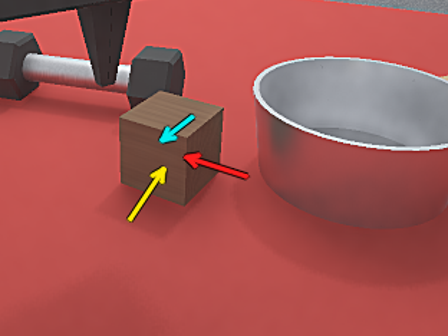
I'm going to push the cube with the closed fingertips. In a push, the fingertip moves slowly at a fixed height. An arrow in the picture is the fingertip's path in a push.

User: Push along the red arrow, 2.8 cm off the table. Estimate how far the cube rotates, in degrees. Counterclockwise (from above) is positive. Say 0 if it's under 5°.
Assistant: -15
